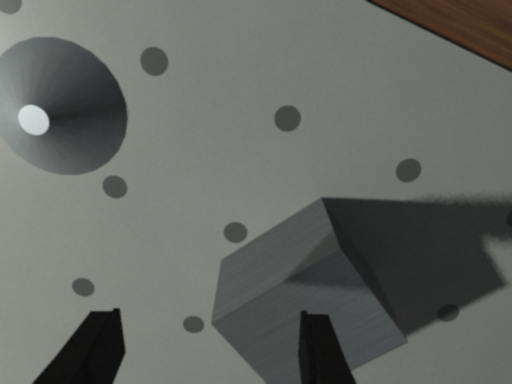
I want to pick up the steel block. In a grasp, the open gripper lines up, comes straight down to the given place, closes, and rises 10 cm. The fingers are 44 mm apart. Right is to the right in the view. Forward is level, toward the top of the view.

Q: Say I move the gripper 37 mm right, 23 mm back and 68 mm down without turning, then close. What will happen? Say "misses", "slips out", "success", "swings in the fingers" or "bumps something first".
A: bumps something first

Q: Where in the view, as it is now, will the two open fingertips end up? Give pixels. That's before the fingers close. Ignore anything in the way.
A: (265, 264) and (368, 266)

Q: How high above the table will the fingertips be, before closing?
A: 10 mm

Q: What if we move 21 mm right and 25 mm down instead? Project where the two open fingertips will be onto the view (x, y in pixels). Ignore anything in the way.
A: (217, 274) and (361, 276)

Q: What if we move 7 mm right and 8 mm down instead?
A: (157, 309) and (320, 311)

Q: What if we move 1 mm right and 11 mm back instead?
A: (130, 362) and (300, 365)
